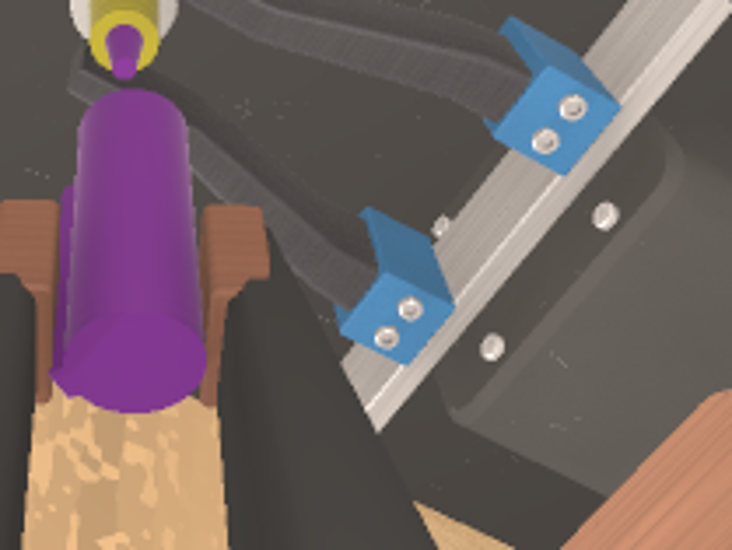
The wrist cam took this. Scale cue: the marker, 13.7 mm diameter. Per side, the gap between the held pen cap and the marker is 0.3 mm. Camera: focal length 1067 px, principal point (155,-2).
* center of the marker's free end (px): (124,68)
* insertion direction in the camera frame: [-0.03, -0.39, 0.92]
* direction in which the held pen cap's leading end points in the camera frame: [-0.02, -0.48, 0.88]
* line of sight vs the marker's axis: 27 degrees
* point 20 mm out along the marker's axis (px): (124,127)
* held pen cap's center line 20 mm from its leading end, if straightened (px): (134,206)
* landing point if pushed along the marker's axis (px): (132,81)
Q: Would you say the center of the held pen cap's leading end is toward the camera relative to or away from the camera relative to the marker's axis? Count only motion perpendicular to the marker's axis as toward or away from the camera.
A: away
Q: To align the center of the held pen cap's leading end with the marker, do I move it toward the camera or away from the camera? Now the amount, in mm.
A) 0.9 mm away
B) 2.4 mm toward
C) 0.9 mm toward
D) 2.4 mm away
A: B
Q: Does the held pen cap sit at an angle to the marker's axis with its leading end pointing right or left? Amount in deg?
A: 0 degrees
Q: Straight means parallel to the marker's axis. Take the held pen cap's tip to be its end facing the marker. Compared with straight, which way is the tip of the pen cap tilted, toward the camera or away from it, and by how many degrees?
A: Toward the camera, 6°
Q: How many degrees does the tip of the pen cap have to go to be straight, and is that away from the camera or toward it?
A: 6°, away from the camera
